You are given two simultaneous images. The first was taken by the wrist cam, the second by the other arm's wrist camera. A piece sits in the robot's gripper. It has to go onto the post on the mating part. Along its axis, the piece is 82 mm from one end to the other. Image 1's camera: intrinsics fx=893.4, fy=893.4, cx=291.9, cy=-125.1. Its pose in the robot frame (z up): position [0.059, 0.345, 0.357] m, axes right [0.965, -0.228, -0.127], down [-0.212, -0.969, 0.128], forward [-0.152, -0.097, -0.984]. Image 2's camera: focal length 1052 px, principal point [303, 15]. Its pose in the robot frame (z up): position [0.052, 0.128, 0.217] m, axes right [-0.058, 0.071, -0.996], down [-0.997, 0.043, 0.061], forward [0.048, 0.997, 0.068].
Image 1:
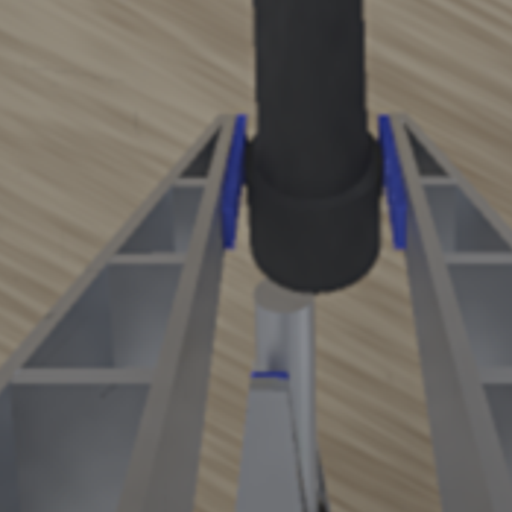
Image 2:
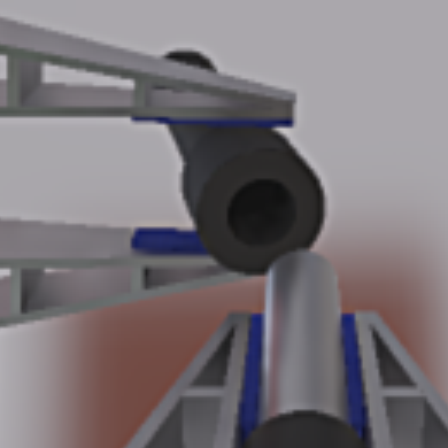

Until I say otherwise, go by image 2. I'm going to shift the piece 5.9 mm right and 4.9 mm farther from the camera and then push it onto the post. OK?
Not yet. Swing the piece's back end 14.0° right, pivoting on its leading end. Then make that move, and slide it straight on.
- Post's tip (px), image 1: [284, 292]
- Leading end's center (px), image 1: [315, 240]
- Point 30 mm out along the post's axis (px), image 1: [280, 112]
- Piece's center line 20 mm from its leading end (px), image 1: [312, 132]
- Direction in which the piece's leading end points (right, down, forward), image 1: [0.03, 0.91, 0.42]
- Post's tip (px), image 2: [302, 284]
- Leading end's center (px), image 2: [262, 213]
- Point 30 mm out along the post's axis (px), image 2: [301, 204]
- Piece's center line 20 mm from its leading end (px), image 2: [236, 170]
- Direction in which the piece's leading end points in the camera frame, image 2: [0.25, 0.16, -0.95]
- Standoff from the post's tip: 12.8 mm
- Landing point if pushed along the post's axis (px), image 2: [259, 247]
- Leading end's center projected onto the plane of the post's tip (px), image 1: [316, 318]
